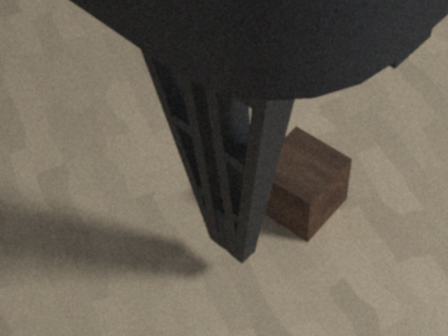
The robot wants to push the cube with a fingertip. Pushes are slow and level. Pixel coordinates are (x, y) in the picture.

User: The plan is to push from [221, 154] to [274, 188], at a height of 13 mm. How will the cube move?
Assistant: It slides, and turns counterclockwise by about 35° (seen from above).
